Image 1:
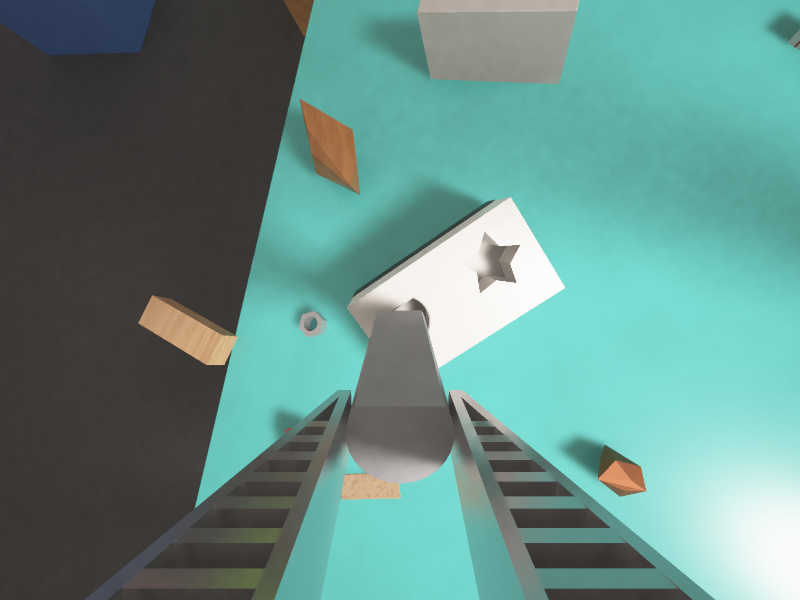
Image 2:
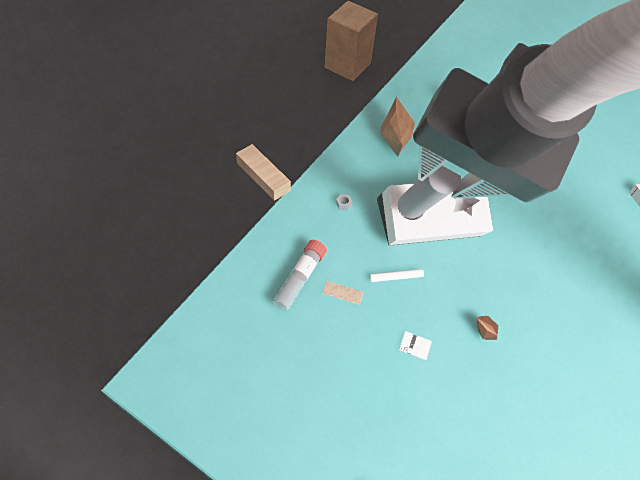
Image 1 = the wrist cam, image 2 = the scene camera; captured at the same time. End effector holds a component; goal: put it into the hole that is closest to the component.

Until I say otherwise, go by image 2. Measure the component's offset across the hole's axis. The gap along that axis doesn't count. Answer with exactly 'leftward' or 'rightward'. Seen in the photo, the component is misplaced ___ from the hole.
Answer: leftward
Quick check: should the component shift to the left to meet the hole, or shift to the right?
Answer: It should shift to the right.
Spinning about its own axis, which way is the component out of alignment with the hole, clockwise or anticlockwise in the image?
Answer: It's out clockwise.
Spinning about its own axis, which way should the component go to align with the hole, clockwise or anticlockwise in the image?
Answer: It should go anticlockwise.
